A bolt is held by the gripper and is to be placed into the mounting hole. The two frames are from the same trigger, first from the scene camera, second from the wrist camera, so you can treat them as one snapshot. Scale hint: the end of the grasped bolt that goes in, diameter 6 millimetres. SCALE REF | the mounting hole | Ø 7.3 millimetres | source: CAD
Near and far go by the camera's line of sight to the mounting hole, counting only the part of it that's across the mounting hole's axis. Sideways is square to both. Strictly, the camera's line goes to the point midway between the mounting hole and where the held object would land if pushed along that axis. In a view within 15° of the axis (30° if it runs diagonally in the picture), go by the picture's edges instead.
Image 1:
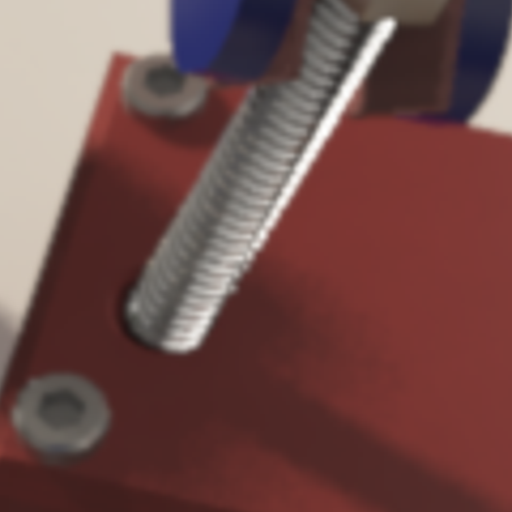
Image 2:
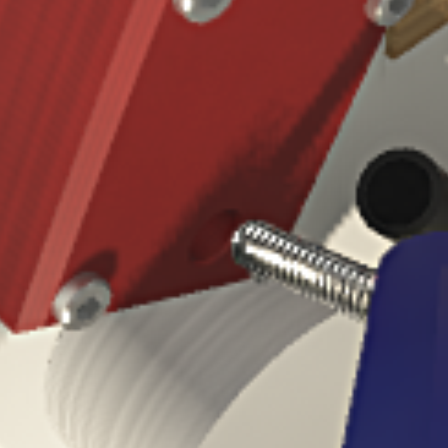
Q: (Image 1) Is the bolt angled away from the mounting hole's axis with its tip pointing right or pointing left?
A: Left
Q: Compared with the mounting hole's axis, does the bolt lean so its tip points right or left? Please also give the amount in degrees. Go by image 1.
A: Left, 19°
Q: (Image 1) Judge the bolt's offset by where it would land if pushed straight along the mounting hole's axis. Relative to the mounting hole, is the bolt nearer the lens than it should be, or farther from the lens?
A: Nearer
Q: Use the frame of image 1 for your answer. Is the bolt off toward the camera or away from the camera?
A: toward the camera
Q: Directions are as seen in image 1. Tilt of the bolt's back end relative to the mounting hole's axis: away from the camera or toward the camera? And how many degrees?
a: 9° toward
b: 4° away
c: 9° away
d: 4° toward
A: b
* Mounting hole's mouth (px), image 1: [161, 307]
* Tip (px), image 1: [164, 320]
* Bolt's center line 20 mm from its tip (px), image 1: [268, 143]
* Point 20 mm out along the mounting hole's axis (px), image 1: [173, 131]
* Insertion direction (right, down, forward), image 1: [-0.03, 0.76, 0.65]
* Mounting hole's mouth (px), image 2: [215, 238]
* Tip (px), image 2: [248, 242]
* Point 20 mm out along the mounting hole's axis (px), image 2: [337, 341]
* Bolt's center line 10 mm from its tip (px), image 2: [308, 269]
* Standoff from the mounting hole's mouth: 2.5 mm
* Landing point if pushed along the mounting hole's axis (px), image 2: [233, 230]
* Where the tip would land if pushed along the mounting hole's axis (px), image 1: [162, 341]
